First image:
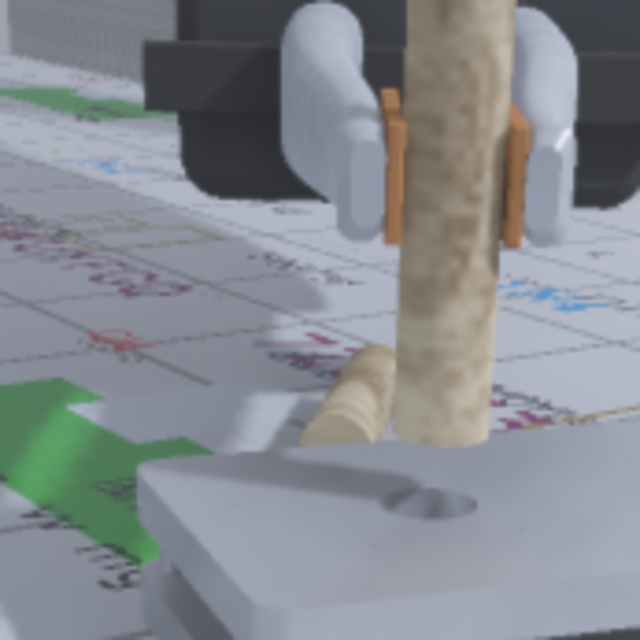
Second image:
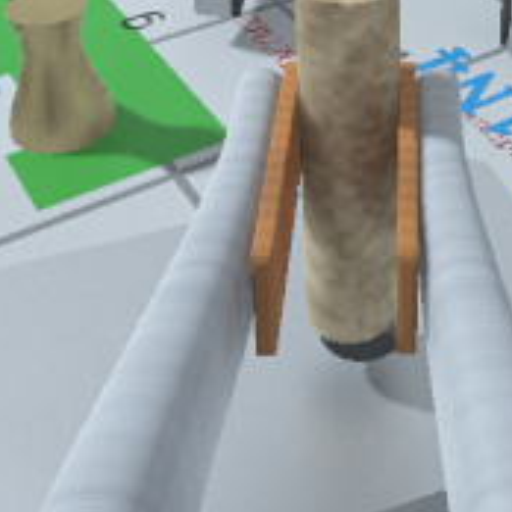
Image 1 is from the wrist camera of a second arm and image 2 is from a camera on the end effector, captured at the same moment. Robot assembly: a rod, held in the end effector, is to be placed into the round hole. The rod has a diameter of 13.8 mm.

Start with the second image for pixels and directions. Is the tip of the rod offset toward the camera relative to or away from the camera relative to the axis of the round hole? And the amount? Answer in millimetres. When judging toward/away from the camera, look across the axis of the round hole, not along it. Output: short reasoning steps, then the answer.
The second image: tip at [351, 308], round hole at [363, 326]
The first image: tip at [440, 433], round hole at [428, 503]
Let g be the gap along the axis, d the offset away from the second image's camera, and s the offset to the right in the second image
s ≈ -1.9 mm
In the second image it looks 2.7 mm out along the axis: 0.7 g + 0.72 d + 0.01 s = 2.7
In the first image it looks 9.9 mm out along the axis: 0.95 g - 0.3 d - 0.03 s = 9.9
Solving: g = 8.8 mm, d = -4.8 mm
Answer: toward, 4.8 mm
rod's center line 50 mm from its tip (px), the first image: [459, 42]
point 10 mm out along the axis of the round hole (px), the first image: [431, 433]
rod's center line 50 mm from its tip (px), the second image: [348, 28]
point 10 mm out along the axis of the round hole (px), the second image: [363, 279]
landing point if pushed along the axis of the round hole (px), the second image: [352, 350]
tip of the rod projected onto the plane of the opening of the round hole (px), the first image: [437, 493]
